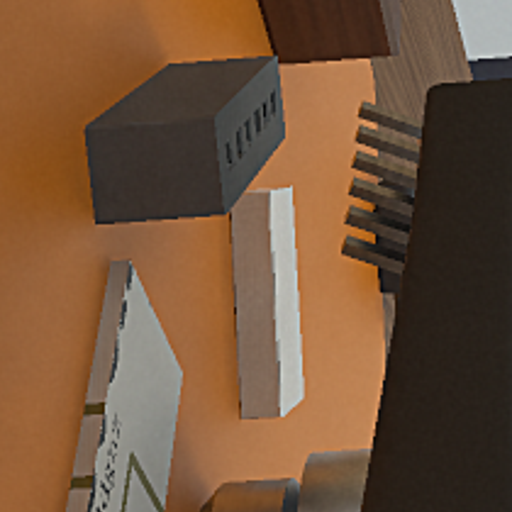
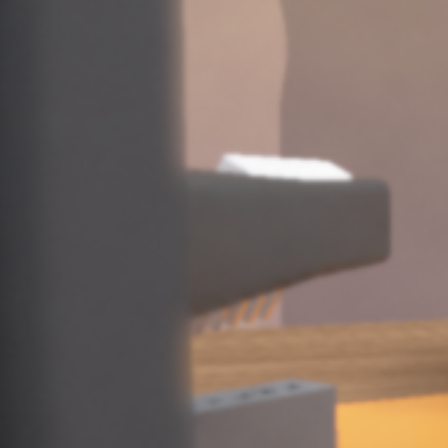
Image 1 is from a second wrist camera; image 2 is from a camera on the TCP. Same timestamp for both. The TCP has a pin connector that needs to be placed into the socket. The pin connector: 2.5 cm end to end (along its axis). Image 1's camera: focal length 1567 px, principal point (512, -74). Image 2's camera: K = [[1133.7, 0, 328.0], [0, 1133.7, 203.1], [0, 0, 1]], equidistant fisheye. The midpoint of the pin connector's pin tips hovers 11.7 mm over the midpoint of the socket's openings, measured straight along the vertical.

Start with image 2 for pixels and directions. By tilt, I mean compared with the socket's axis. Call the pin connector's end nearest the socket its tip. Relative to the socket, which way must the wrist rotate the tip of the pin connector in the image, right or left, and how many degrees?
Right, 26 degrees

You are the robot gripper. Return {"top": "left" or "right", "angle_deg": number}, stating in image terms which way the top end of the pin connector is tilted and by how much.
{"top": "right", "angle_deg": 26}

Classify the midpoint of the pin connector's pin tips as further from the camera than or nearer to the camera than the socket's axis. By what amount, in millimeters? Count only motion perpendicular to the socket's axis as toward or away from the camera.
7 mm nearer

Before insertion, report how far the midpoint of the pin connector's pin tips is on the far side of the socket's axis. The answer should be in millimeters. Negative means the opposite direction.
-7

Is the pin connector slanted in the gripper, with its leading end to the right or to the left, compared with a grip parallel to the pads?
left

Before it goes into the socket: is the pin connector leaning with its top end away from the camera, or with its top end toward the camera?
toward

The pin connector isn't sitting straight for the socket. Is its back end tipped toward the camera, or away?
Toward

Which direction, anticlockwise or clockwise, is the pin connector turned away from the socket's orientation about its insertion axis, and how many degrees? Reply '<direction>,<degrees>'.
anticlockwise,22

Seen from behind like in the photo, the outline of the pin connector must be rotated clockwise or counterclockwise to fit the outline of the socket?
clockwise
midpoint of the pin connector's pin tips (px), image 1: (352, 172)
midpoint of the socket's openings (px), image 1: (253, 127)
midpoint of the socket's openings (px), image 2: (227, 398)
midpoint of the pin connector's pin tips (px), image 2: (221, 326)
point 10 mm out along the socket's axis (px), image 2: (225, 331)
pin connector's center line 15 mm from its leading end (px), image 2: (265, 234)
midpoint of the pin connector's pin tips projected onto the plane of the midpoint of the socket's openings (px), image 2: (224, 406)
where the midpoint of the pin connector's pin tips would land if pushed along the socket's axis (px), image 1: (250, 180)
